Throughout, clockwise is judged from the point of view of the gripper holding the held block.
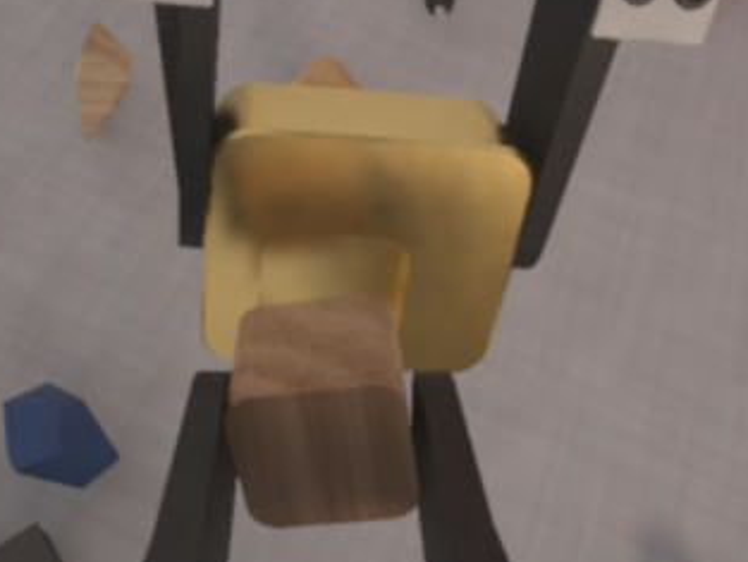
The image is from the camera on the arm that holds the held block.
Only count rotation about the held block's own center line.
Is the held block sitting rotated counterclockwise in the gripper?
Yes
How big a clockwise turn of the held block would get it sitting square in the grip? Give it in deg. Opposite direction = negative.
7
